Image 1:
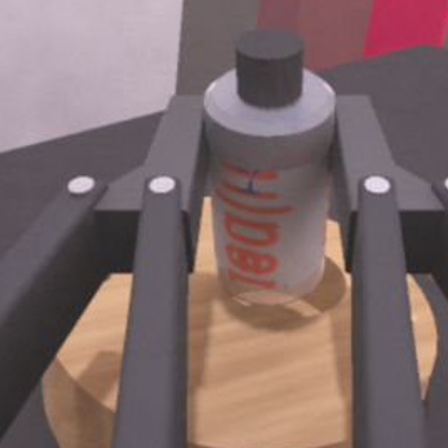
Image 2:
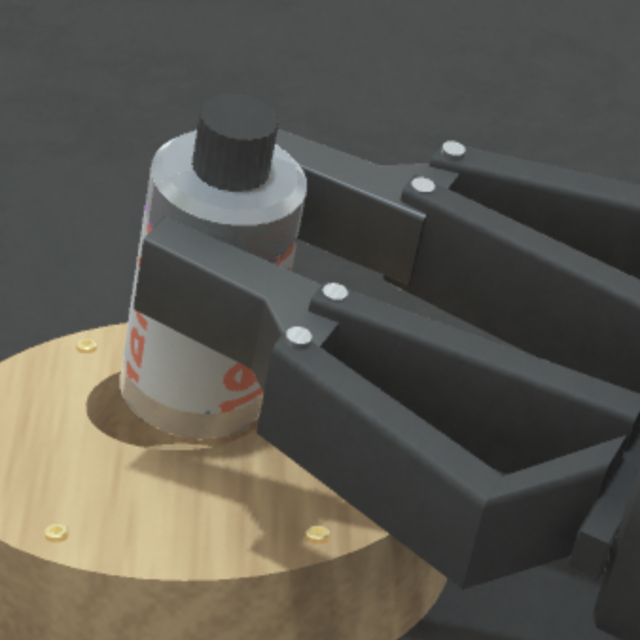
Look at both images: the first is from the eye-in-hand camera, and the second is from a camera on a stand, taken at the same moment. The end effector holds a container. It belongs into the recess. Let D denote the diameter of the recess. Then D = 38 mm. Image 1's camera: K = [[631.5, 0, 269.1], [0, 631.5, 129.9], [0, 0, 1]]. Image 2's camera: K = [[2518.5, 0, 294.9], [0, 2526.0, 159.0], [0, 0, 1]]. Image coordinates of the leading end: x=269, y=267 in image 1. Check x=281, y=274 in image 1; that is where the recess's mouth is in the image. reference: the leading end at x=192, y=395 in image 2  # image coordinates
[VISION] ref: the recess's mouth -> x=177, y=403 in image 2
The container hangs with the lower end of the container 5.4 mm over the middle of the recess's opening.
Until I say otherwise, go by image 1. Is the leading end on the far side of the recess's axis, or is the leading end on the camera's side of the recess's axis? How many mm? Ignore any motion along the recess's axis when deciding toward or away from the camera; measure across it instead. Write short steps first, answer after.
Image 1: leading end at x=269, y=267, recess at x=281, y=274
Image 2: leading end at x=192, y=395, recess at x=177, y=403
Let g be the gap along the axis, d the offset away from image 1's camera, and s the offset to the right in image 1
s ≈ -3.6 mm
In image 1 it looks 1.1 mm out along the axis: 0.83 g + 0.56 d + 0.01 s = 1.1
In image 2 it looks 2.9 mm across the axis (right is positive): -0.82 d + 0.57 s = 2.9
Solving: g = 5.4 mm, d = -6.0 mm
Answer: 6.0 mm to the camera's side
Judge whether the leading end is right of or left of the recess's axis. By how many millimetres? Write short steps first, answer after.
Leading end at x=269, y=267, recess at x=281, y=274
Gap along the axis ≈ 5.4 mm
Pushed straight in, it lands at x=267, y=284
Its miss has a component of 12.7 px left
Scale that way ≈ 3.51 px/mm
Offset = 12.7 / 3.51 = 3.6 mm
Answer: 3.6 mm left
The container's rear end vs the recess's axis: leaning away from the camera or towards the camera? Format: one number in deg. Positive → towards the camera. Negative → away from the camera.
14
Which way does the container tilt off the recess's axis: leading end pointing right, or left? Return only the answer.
Right
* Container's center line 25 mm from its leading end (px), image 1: x=269, y=199
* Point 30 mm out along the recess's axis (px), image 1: x=296, y=181
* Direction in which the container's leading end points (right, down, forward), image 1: [0.00, 0.82, 0.57]
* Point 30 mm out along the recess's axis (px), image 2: x=176, y=272
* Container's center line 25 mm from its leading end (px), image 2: x=208, y=300
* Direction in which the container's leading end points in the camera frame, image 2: [-0.15, 0.80, 0.58]
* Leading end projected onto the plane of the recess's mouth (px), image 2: x=192, y=419
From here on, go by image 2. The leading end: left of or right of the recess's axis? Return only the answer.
Right
